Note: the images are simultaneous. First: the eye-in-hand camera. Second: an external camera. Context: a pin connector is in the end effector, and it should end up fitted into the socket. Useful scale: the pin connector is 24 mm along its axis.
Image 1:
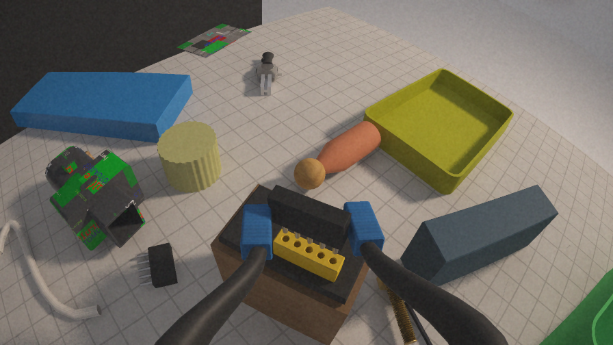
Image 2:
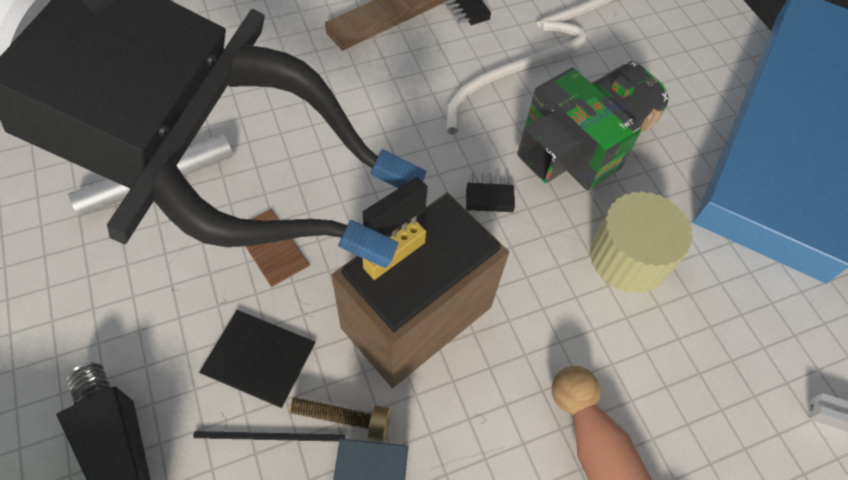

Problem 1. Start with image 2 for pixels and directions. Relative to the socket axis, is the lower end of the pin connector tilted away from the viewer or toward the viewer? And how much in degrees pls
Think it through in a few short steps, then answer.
If it were straight, the pin connector would be seen about 30° from end-on
It's seen about 36° from end-on
Its top leans 36 - 30 = 6° away from the viewer, so its lower end points toward the viewer
Final answer: Toward, 6 degrees
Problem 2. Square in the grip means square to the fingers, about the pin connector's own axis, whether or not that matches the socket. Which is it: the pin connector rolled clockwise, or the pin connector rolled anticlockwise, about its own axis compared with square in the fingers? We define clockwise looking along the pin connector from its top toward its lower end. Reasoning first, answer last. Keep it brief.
Across its lower end, its midline runs from [372, 249] to [415, 221]
Square in the fingers, that would run from [385, 257] to [403, 214]
So it's rolled about 31° clockwise
Final answer: Clockwise
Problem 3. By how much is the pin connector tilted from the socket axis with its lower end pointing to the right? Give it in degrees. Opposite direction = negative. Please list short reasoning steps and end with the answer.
Lower end at [394, 235]
20 mm back along its center line: [395, 203]
If it were straight, that would be at [394, 208]
The difference has a component of 0.7 px to the right
At about 2.69 px/mm, that's 0.7 / 2.69 = 0.3 mm
Its top leans asin(0.3 / 20) = 1° that way, so its lower end points to the left
Final answer: -1
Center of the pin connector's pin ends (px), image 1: [309, 241]
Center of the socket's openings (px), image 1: [308, 249]
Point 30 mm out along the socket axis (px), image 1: [315, 203]
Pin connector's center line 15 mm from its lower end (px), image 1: [308, 219]
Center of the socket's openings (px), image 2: [394, 243]
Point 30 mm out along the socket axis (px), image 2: [395, 203]
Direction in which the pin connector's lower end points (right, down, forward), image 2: [-0.06, 0.58, 0.81]
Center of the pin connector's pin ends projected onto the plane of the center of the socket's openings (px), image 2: [394, 243]
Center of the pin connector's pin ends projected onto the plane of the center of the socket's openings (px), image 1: [308, 249]
